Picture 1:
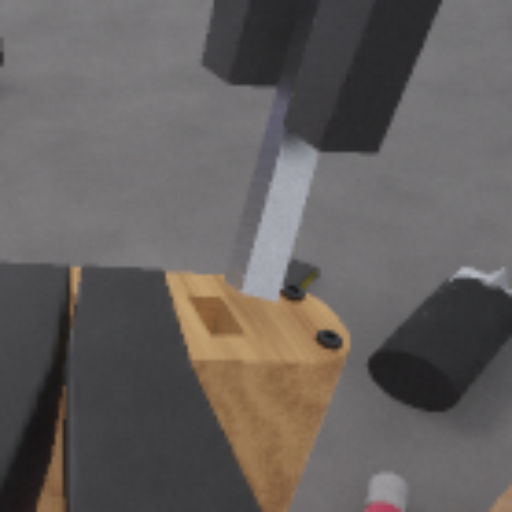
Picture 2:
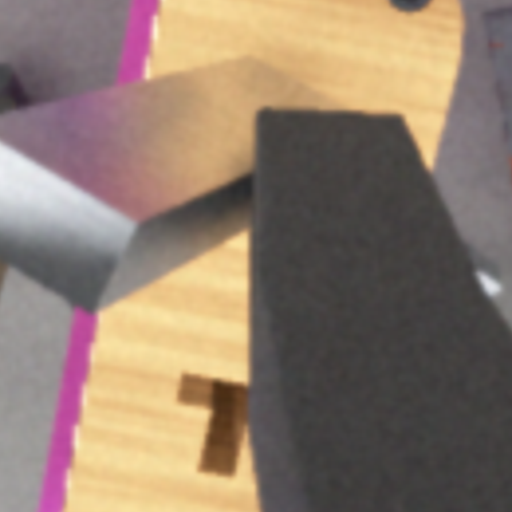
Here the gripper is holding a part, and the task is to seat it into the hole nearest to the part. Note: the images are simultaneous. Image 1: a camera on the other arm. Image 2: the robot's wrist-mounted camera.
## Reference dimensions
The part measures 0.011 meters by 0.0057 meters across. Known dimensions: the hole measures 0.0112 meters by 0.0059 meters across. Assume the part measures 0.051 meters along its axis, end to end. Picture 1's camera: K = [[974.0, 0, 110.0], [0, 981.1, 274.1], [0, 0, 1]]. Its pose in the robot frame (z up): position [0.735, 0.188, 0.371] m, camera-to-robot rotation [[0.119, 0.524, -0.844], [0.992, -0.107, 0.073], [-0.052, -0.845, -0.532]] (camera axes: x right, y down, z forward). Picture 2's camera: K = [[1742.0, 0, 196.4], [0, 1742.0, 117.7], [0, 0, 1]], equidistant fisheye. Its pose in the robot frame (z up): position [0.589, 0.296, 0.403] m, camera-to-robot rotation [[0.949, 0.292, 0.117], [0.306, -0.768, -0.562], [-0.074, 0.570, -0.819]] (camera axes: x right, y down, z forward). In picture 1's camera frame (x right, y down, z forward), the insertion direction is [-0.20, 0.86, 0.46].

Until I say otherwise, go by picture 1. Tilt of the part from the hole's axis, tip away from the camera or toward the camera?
Toward
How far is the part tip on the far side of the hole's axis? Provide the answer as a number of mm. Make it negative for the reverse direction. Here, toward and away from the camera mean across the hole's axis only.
3.1
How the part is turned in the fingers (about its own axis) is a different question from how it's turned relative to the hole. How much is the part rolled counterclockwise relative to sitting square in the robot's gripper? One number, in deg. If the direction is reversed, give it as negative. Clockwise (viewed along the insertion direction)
-24
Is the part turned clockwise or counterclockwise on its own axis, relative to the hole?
Clockwise
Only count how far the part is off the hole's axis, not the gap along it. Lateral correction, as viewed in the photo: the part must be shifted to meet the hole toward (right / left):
Left
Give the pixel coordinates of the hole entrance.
[216, 315]
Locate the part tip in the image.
[249, 291]
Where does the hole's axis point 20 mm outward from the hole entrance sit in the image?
[251, 197]
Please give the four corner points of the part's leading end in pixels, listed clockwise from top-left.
[223, 282], [257, 290], [277, 302], [240, 293]
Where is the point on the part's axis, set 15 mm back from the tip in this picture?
[275, 196]
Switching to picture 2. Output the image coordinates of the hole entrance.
[289, 155]
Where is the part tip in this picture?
[293, 117]
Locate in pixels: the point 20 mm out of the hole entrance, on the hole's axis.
[296, 254]
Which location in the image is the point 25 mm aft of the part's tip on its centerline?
[190, 156]
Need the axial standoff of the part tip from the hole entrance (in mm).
4.0
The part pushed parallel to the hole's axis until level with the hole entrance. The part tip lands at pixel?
[292, 100]
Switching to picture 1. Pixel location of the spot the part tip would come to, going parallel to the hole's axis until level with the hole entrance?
[242, 314]
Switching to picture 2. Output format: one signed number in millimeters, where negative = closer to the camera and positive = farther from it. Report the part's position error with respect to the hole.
-4.8
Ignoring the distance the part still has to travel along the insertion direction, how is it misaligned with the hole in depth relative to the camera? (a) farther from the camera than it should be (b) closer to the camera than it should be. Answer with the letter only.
b
